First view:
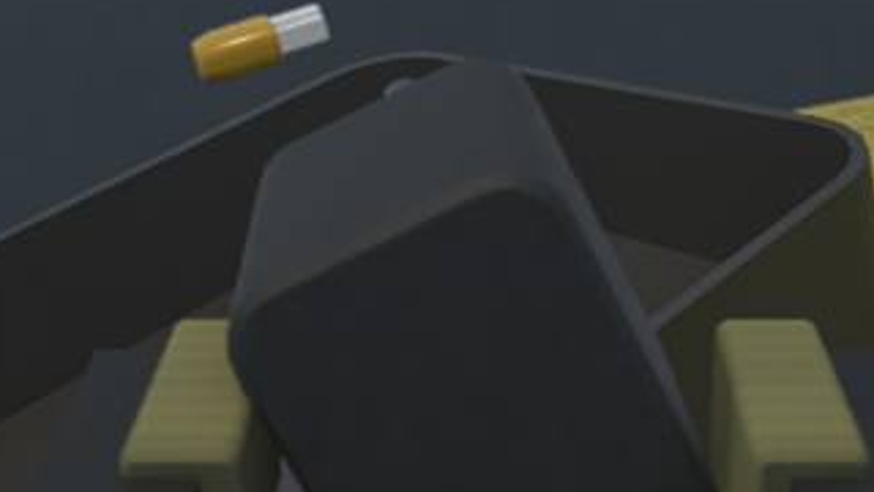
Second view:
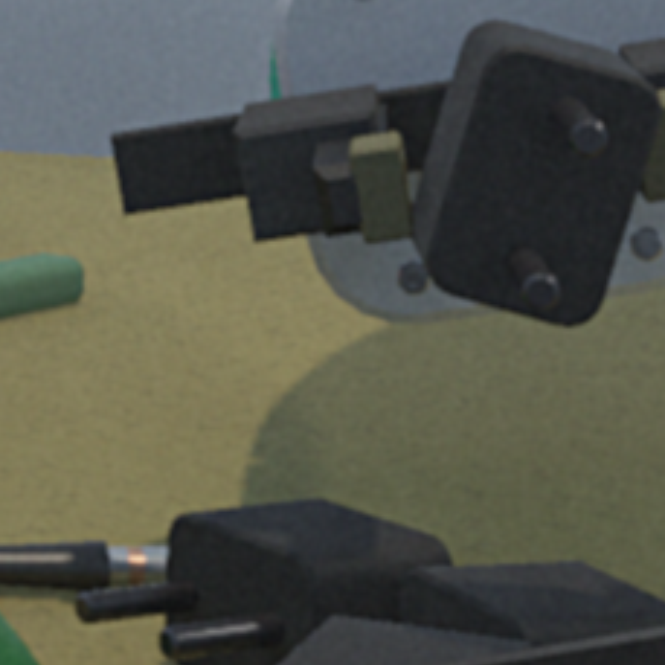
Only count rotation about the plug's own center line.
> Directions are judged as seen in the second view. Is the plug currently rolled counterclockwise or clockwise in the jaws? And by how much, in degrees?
clockwise, 26 deg
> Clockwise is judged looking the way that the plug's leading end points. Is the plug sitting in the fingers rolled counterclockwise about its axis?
yes
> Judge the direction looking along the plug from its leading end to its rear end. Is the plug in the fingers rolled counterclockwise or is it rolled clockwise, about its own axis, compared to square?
clockwise
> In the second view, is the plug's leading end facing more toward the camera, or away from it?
toward
